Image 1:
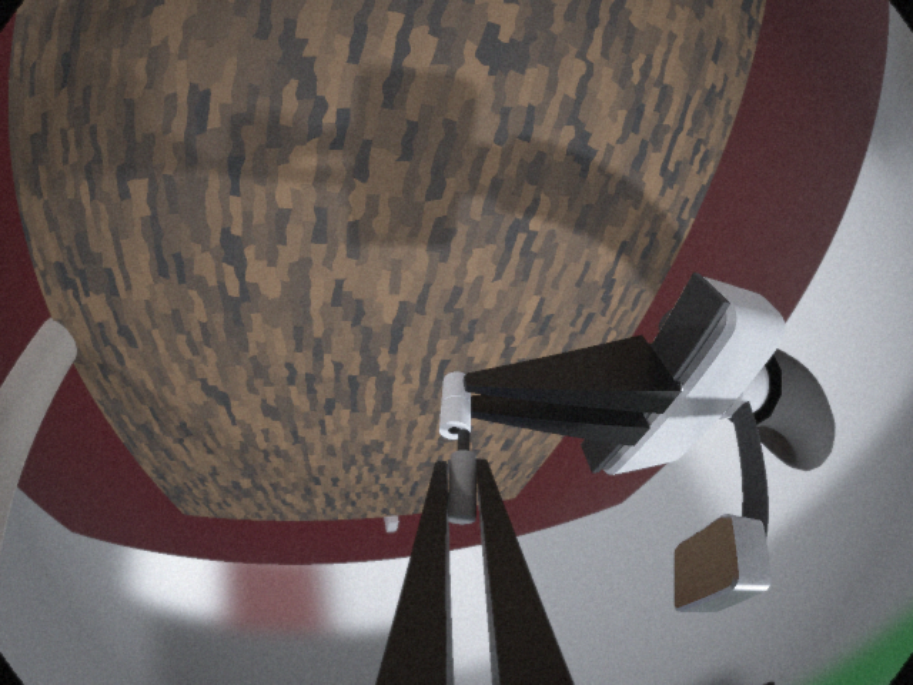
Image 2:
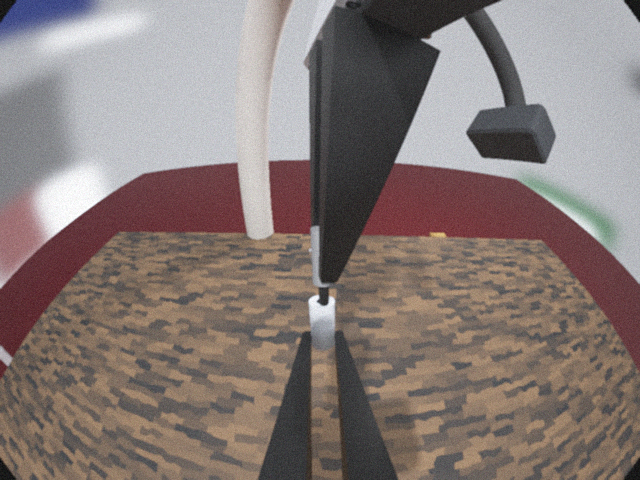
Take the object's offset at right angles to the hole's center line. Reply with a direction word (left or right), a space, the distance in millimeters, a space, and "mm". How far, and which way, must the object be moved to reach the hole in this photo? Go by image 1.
left 3.1 mm
